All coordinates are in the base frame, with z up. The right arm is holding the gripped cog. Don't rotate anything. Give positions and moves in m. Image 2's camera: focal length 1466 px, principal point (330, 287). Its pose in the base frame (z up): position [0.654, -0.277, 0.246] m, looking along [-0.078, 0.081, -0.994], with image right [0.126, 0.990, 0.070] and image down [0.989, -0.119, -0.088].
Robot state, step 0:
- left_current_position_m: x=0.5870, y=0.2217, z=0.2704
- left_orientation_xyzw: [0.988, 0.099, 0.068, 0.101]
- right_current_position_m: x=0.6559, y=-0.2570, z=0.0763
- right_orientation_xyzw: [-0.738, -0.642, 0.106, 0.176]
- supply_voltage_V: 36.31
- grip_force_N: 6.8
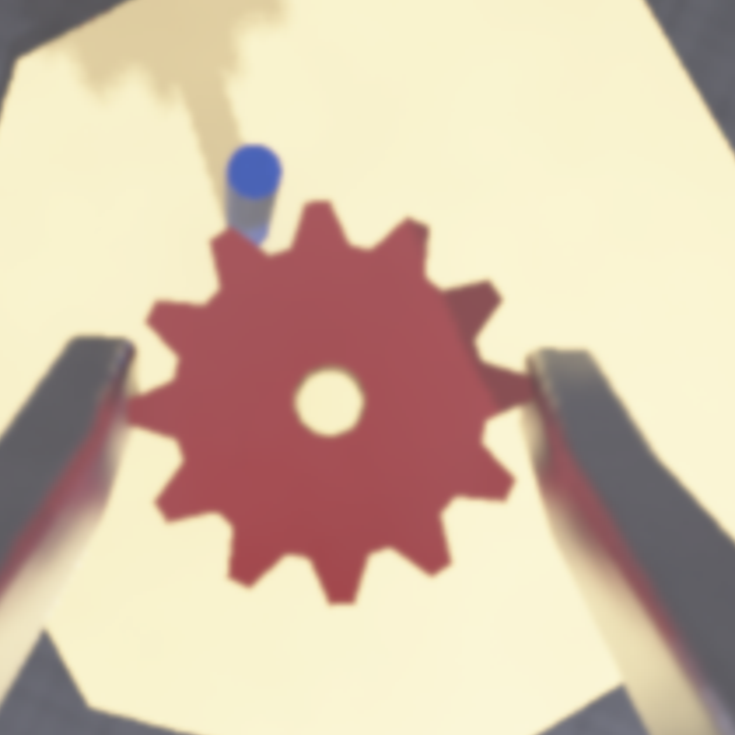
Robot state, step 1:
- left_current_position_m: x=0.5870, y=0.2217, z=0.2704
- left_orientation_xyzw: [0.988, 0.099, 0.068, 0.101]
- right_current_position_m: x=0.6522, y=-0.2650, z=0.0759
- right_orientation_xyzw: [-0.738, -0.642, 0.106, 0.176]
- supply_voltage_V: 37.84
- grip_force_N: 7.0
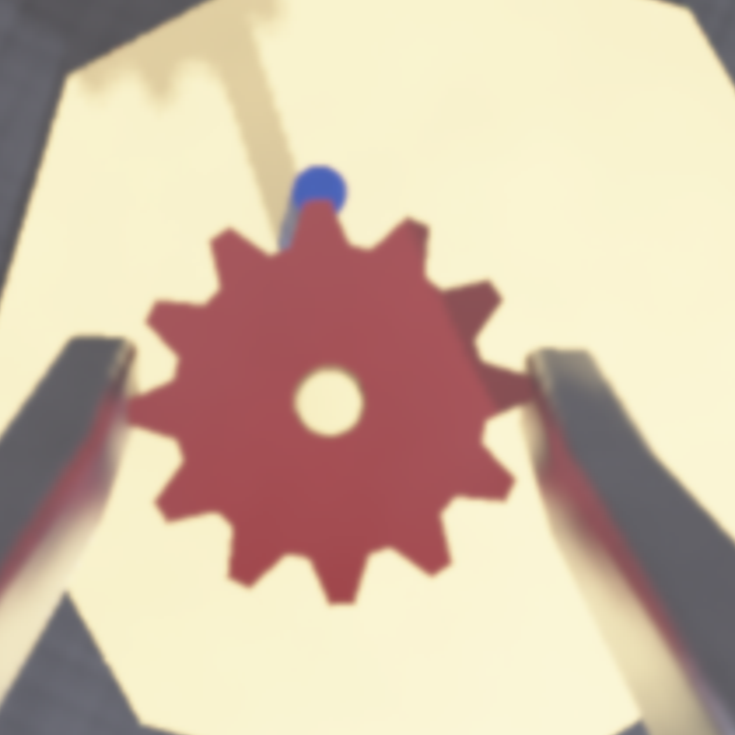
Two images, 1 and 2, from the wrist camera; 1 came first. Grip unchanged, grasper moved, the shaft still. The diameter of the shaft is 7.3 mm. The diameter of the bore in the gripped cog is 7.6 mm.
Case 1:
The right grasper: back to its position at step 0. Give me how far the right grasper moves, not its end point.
x=0.0037, y=0.0080, z=0.0004
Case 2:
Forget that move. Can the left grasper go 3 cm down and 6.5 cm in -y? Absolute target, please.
x=0.5870, y=0.1567, z=0.2404
